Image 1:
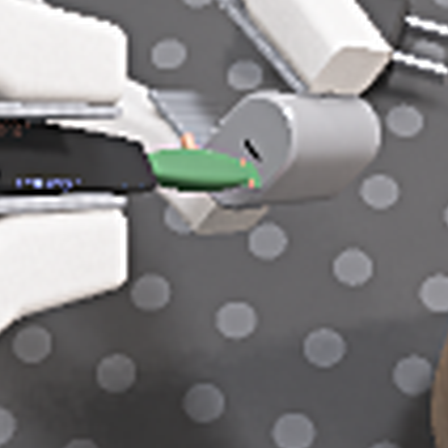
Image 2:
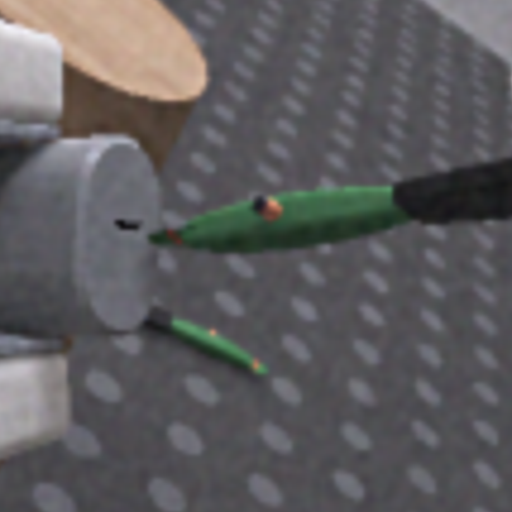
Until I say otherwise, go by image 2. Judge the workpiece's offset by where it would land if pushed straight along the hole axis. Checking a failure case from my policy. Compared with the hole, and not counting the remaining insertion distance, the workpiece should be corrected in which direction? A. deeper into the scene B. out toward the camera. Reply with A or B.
B

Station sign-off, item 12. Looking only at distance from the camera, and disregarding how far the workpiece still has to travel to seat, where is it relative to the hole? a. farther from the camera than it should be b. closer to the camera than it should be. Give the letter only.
a

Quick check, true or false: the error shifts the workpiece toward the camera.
False

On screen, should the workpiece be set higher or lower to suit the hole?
higher

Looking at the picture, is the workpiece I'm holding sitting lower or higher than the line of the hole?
lower

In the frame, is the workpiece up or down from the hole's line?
It's down from the line in the frame.

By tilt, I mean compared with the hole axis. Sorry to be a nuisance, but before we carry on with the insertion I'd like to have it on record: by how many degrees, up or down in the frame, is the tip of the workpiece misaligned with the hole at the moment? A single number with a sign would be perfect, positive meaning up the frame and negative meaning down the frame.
-6°

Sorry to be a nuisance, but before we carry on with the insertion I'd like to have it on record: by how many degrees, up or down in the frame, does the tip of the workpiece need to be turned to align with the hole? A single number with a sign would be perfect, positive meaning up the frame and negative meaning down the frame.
+6°

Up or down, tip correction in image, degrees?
Up 6°
